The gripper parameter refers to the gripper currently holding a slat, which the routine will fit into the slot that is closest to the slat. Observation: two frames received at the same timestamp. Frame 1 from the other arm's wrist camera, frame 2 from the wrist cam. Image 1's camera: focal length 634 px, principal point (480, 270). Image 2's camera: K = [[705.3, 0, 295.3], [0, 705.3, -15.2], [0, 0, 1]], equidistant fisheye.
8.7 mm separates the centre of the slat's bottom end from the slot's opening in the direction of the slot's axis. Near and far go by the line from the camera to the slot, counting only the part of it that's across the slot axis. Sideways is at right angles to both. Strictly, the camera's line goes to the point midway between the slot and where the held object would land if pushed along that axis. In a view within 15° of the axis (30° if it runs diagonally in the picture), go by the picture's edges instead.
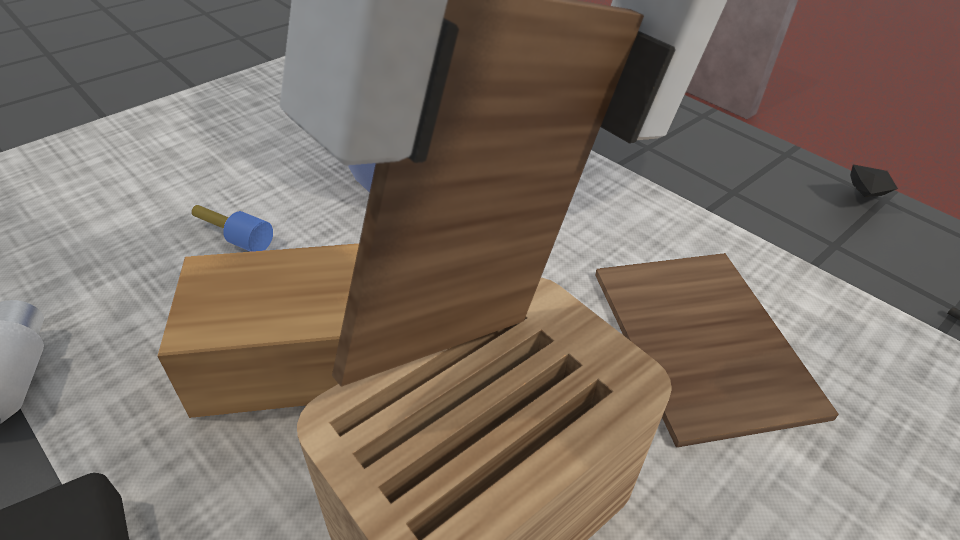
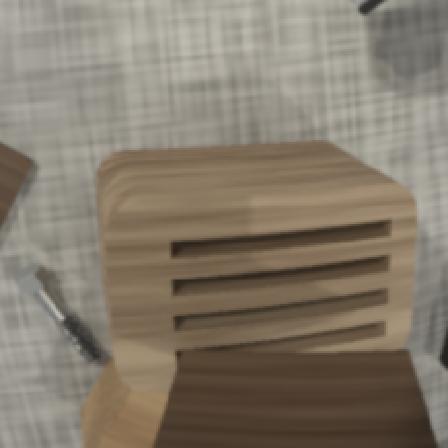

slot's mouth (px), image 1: (435, 365)
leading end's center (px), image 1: (439, 345)
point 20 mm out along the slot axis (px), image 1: (433, 310)
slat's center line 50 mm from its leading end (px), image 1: (500, 150)
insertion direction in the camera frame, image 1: [-0.03, 0.72, 0.69]
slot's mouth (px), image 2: (285, 345)
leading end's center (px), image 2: (295, 357)
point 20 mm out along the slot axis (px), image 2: (311, 384)
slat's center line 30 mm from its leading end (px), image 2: (295, 425)
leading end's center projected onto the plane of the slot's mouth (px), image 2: (285, 341)
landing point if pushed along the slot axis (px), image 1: (439, 368)

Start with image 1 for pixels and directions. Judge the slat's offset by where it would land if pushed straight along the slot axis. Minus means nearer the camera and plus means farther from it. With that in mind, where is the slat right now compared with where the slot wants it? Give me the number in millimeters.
-1 mm

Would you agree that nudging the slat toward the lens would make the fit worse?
Yes

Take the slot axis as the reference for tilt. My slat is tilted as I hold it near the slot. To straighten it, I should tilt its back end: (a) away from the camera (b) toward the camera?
b

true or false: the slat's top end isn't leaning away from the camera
false
